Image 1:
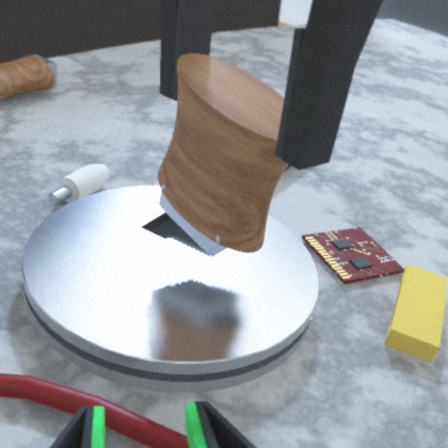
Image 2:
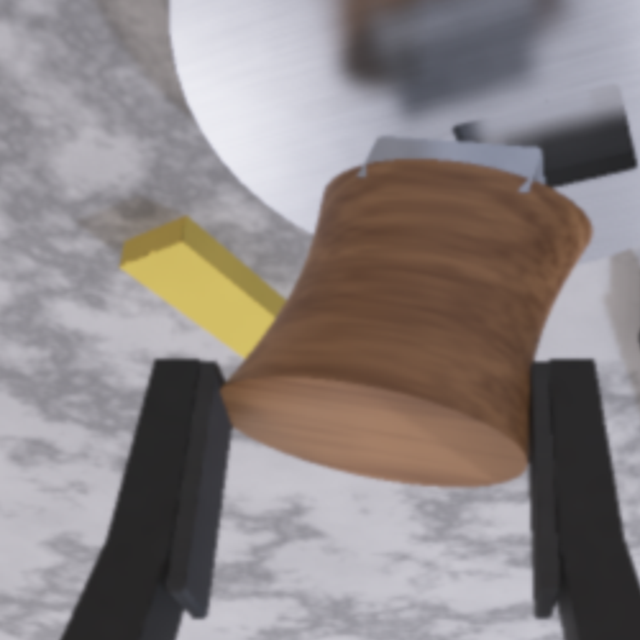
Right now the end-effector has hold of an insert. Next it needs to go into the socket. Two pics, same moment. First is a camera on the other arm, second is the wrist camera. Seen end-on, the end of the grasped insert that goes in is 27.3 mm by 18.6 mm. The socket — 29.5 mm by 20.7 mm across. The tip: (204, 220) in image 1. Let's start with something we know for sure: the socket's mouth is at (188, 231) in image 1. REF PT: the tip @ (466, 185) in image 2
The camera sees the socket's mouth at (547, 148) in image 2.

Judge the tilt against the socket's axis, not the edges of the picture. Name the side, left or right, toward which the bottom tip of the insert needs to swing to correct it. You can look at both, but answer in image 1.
right
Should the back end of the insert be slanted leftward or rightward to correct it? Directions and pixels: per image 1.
It should be slanted leftward.
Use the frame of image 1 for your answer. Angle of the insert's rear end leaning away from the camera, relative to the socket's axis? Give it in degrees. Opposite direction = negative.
-16
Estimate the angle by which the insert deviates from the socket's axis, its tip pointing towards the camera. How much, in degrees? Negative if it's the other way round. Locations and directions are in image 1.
-16
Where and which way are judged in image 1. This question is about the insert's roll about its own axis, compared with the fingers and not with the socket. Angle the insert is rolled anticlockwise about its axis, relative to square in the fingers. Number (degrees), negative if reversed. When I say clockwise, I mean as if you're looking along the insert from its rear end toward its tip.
7
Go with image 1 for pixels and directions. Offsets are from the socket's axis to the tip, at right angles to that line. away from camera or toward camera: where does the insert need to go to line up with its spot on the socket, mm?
away from camera, 14.6 mm
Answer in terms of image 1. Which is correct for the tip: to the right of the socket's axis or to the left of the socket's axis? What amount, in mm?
right, 5.3 mm
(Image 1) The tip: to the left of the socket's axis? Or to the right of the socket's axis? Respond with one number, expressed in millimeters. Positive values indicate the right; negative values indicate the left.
5.3
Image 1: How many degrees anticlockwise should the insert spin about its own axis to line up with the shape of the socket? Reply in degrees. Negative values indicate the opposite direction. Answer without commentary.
11
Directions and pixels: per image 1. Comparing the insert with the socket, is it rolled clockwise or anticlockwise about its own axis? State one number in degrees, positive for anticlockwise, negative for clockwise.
-11
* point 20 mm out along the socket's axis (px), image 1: (193, 183)
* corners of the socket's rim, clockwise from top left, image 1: (139, 227), (172, 207), (236, 235), (205, 258)
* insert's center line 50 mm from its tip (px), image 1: (238, 99)
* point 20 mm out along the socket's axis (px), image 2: (552, 236)
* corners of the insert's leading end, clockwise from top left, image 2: (383, 135), (539, 148), (544, 233), (401, 218)
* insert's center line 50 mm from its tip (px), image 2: (368, 424)
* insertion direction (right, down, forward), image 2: [0.00, -0.89, 0.47]
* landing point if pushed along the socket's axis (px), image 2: (465, 124)
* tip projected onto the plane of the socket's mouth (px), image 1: (200, 255)
